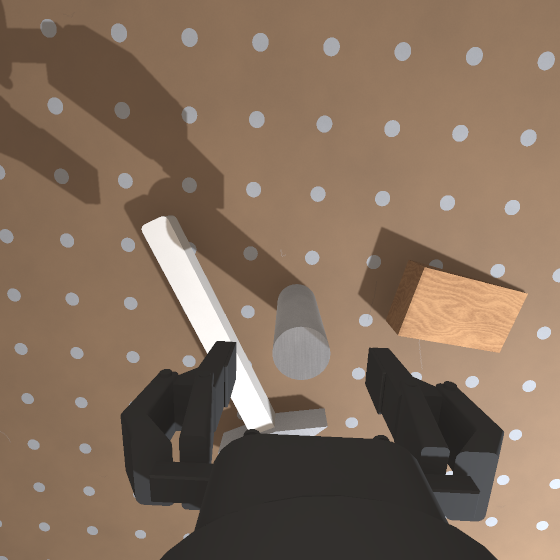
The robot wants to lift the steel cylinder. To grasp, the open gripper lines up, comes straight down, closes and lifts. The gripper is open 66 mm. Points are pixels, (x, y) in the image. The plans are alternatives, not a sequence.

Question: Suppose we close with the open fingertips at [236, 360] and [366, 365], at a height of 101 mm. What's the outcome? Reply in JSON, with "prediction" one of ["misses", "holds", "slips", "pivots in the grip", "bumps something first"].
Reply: {"prediction": "misses"}

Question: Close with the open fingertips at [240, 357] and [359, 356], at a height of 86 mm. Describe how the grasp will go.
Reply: It's held firmly, and lifts cleanly.

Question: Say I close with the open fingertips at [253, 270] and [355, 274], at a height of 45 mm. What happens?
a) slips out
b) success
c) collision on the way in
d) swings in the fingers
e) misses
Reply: e

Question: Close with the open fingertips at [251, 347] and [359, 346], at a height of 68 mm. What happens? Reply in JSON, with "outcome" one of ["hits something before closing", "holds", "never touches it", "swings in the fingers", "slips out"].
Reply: {"outcome": "holds"}

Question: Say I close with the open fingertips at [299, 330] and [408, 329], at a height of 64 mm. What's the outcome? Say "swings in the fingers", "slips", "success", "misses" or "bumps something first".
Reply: bumps something first

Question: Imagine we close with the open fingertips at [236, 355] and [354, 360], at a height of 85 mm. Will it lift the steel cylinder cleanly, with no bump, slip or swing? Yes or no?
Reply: Yes
